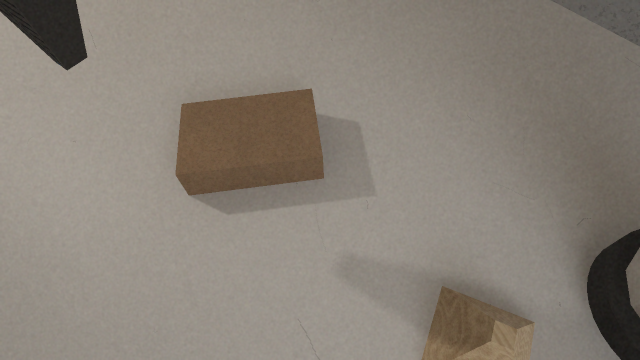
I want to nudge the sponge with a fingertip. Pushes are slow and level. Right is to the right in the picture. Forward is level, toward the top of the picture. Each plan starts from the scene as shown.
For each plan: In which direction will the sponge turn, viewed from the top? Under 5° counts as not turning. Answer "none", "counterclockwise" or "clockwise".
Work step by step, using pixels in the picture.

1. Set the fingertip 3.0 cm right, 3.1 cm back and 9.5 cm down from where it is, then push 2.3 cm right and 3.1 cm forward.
Center of mass: [251, 140]
Path: [185, 207] to [226, 167]
Looking along the push, its line passes 0.2 cm left of the center of mass.
The fingertip meets that side 44° from head-on, so it slides along it, and the force ends up left of the center of mass.
That turns it clockwise.
Answer: clockwise

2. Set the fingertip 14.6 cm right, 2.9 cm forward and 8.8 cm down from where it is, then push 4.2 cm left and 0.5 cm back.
Center of mass: [251, 140]
Path: [360, 124] to [301, 131]
The line of the push goes through the center of mass.
That leaves almost no lever to turn it.
Answer: none
